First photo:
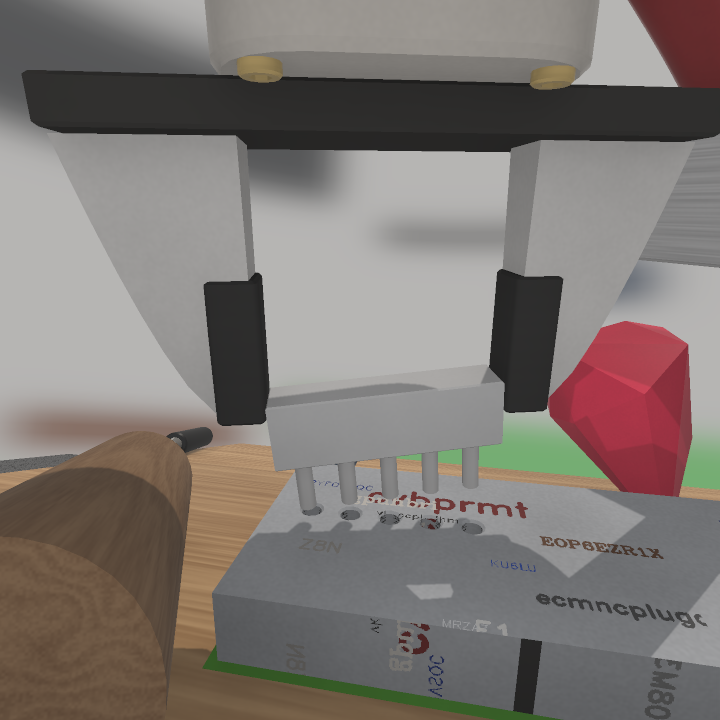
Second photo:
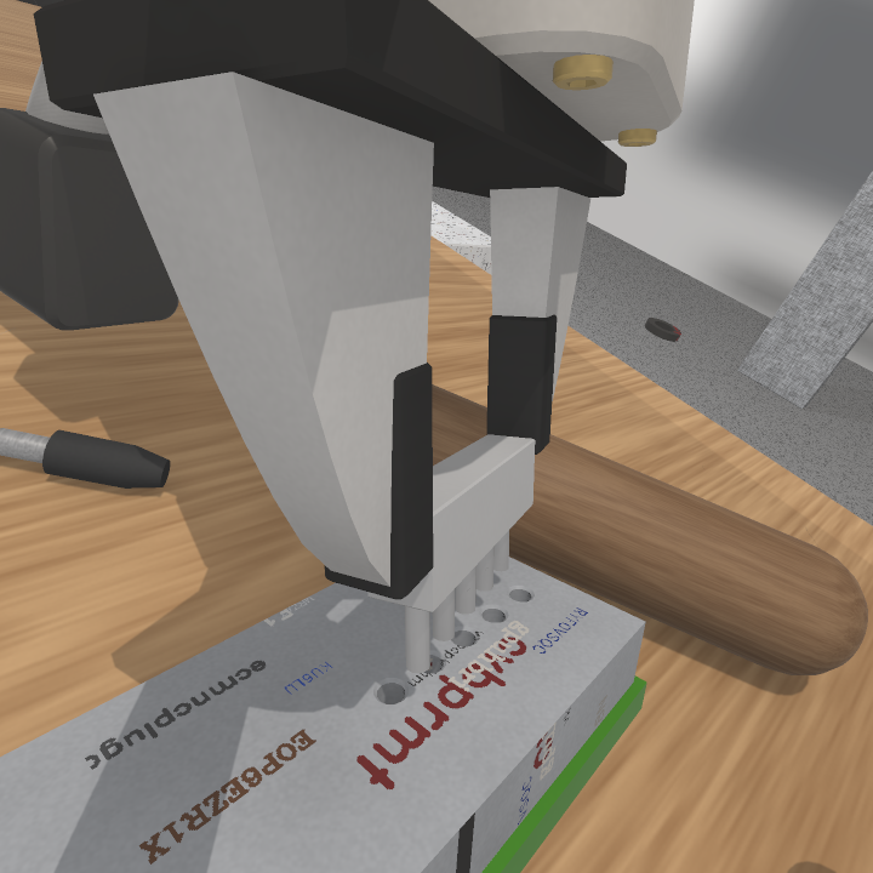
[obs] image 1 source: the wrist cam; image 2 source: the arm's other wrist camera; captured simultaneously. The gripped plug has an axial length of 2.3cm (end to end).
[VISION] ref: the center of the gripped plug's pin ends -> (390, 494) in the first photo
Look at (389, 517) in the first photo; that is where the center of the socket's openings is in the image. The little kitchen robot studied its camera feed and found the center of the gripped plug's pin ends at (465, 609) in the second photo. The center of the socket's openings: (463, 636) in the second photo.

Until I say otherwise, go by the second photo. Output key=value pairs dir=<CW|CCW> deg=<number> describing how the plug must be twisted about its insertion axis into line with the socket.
dir=CW deg=16
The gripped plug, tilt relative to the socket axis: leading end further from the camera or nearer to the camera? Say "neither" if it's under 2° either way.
Nearer
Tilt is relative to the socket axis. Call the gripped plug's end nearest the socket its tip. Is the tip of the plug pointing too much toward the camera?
Yes
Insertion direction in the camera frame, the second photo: [-0.05, 0.94, 0.35]
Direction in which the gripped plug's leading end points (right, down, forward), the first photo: [0.07, 0.93, 0.36]
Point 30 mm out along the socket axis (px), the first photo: (393, 372)
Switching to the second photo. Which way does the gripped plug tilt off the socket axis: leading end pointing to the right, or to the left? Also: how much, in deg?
Right, 3°
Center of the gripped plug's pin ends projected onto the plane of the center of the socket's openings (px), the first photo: (389, 517)
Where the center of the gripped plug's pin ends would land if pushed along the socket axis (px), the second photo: (463, 635)
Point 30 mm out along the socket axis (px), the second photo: (475, 463)
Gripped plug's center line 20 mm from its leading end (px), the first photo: (384, 402)
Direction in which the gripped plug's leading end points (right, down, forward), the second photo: [0.00, 0.97, 0.23]
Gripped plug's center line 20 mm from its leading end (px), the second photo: (465, 487)
